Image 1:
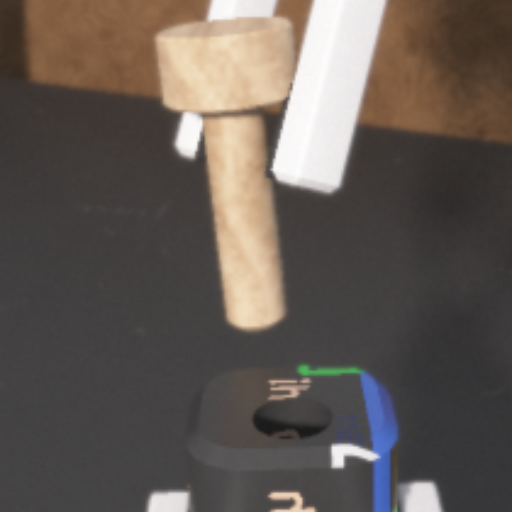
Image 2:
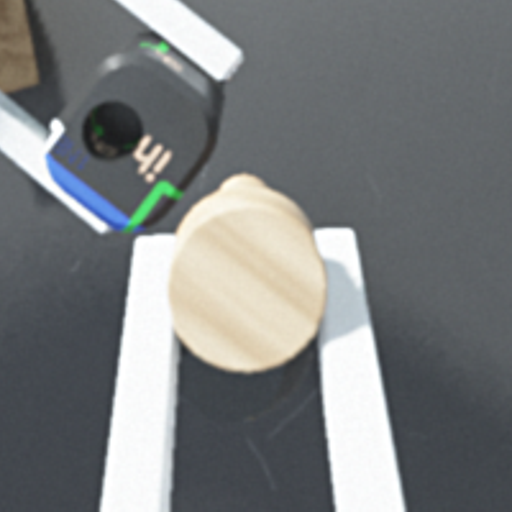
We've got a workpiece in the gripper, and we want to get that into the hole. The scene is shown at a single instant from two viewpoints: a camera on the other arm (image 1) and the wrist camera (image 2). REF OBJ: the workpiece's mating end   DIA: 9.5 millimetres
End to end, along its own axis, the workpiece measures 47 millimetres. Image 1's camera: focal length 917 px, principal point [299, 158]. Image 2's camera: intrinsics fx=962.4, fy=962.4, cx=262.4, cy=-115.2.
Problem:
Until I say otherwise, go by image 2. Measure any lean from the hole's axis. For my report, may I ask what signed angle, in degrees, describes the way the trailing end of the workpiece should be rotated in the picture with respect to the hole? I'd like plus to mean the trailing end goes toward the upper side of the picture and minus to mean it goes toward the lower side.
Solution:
-4.0°
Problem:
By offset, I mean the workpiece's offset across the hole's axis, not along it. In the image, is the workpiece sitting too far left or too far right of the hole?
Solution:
Right
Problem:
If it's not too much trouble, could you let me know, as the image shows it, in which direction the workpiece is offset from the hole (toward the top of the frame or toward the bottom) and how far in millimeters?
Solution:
Toward the bottom of the frame, 11 mm
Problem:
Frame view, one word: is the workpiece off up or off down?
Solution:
down
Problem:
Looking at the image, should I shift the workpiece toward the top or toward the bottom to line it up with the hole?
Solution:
Shift it toward the top of the image.
